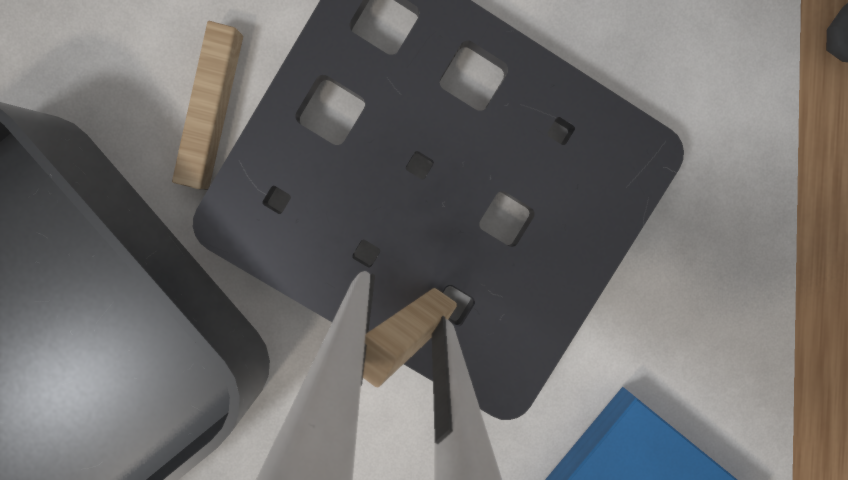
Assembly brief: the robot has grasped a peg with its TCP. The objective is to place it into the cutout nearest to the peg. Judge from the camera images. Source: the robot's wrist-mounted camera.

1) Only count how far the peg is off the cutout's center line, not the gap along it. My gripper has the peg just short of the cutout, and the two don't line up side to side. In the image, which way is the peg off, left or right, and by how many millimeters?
Left, 4.9 mm

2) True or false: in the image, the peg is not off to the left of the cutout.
False

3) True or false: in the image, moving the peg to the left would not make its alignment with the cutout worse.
False

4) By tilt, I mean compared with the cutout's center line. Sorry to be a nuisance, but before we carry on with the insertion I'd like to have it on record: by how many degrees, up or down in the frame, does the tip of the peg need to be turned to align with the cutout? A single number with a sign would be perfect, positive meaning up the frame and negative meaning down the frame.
-3°

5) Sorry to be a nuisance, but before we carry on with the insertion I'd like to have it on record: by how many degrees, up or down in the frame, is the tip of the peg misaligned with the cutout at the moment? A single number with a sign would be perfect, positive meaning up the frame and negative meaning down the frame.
+3°

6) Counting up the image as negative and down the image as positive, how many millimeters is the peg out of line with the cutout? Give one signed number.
-0.7 mm

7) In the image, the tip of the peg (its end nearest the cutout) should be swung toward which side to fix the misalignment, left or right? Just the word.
left

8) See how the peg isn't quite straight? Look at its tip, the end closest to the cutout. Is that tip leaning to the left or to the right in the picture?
Right
